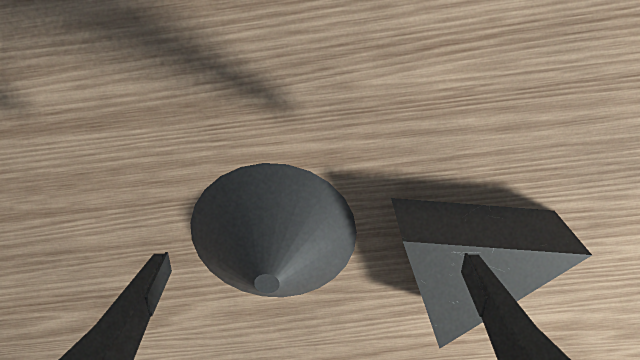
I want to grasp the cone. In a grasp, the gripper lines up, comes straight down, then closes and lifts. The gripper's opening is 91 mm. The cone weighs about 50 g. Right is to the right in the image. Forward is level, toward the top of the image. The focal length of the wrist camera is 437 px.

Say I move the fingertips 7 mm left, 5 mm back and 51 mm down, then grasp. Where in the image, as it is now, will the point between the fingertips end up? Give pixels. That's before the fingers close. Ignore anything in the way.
(300, 191)

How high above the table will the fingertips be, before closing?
7 mm

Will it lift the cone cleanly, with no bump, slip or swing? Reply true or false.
false
